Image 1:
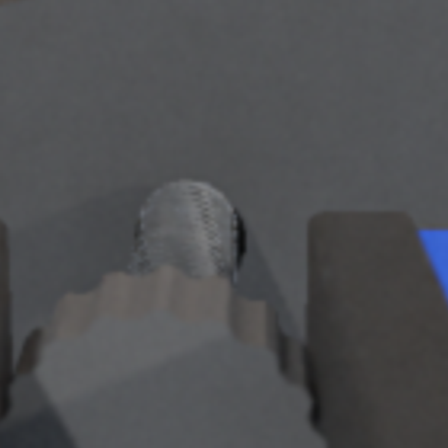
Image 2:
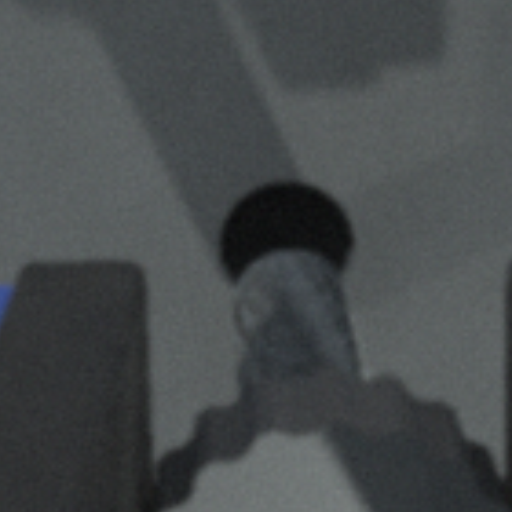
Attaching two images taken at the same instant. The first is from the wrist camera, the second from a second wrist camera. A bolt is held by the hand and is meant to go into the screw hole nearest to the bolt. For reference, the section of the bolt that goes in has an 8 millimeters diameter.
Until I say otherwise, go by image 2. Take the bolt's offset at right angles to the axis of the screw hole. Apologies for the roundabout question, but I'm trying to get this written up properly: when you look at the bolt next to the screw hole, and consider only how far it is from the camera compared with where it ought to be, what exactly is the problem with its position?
It's too far from the camera
